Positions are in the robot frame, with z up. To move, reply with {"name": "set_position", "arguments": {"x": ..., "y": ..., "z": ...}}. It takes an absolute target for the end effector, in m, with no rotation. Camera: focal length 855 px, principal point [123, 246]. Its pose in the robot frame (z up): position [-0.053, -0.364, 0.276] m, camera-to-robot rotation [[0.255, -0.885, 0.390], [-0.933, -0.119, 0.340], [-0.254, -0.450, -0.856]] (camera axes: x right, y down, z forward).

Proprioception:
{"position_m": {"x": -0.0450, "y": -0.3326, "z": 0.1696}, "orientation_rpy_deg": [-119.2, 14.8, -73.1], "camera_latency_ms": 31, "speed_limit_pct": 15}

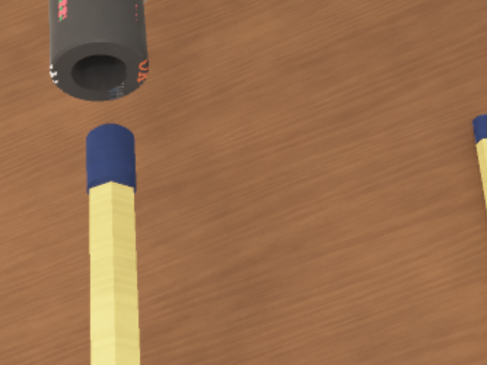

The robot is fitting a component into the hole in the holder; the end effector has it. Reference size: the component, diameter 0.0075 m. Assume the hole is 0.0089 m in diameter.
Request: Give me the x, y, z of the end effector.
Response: {"x": -0.0450, "y": -0.3326, "z": 0.1696}
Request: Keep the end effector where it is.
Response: {"name": "set_position", "arguments": {"x": -0.0450, "y": -0.3326, "z": 0.1696}}
